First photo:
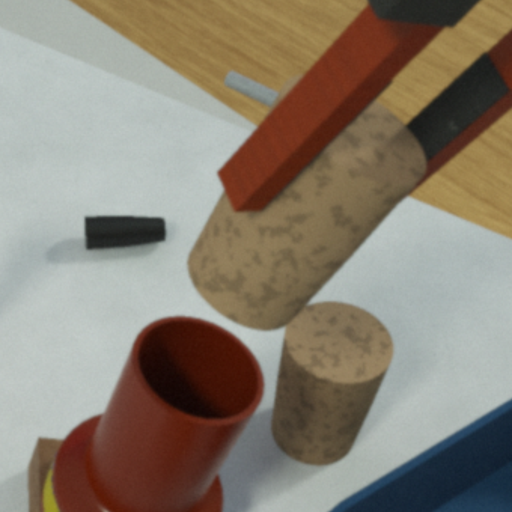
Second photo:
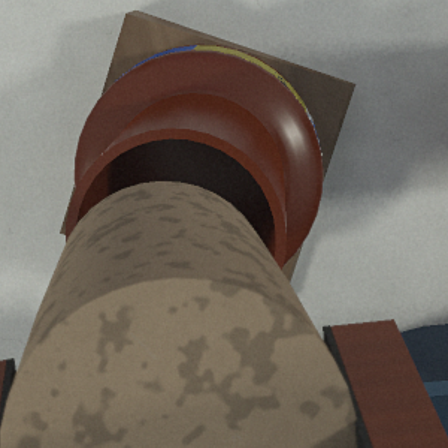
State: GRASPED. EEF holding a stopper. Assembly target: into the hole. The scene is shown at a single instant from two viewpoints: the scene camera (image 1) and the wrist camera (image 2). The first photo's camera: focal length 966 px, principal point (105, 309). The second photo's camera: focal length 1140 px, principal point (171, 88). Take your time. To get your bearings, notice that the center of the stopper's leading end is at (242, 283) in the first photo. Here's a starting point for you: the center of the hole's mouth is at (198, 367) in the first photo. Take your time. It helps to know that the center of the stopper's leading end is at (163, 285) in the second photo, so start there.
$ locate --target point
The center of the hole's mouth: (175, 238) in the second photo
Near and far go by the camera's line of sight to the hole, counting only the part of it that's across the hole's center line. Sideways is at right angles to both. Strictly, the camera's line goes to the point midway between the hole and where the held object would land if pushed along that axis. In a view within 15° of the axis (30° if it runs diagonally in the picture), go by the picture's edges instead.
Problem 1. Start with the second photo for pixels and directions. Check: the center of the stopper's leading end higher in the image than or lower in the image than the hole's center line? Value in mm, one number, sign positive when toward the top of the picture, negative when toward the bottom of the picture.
1.0
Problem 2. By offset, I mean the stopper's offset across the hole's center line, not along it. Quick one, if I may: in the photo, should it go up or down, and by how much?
Down, 1.0 mm
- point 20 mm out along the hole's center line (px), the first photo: (226, 313)
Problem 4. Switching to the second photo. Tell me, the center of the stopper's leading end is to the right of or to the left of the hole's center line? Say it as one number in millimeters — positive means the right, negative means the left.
1.0
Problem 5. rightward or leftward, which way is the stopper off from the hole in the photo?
rightward
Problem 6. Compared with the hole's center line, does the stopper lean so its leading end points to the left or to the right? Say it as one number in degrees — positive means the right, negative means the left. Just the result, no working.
-7
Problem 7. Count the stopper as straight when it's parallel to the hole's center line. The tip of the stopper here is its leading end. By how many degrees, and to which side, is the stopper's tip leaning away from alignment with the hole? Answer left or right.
7 degrees, left
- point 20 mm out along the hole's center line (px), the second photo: (162, 273)
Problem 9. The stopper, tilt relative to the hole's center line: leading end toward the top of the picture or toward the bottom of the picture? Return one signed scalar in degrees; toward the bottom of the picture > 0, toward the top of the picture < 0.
-2
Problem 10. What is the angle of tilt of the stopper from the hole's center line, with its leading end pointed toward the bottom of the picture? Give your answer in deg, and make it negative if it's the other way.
-2
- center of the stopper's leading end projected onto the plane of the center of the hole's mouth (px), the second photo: (181, 232)
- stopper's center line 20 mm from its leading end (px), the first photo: (286, 221)
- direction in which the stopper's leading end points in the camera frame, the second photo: [-0.04, -0.15, 0.99]
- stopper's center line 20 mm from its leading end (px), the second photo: (169, 343)
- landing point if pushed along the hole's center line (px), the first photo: (200, 364)
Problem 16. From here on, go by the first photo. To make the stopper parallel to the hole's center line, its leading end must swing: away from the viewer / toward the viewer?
away
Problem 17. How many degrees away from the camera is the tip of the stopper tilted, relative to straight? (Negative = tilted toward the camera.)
-4°
